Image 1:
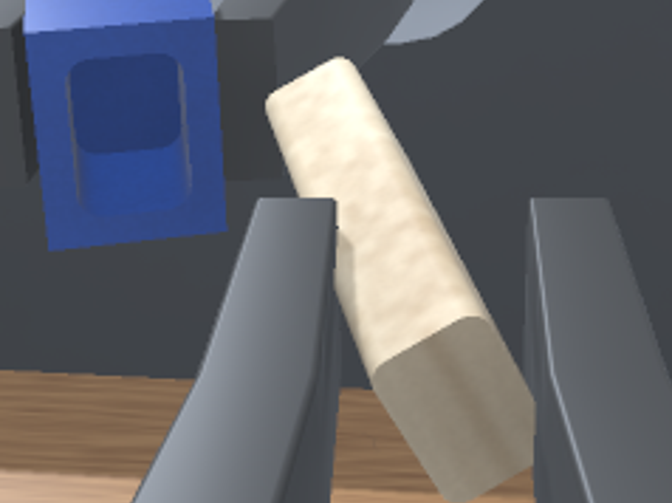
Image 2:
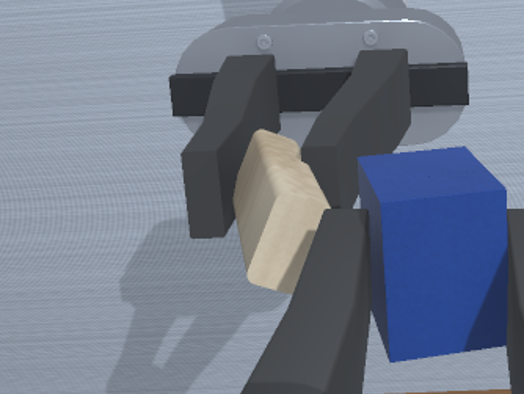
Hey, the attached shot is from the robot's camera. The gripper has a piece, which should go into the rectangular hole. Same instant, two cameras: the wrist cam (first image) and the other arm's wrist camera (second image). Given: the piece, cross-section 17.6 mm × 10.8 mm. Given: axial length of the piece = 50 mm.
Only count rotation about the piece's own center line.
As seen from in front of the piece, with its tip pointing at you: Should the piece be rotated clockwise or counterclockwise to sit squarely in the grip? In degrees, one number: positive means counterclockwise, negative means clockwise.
26
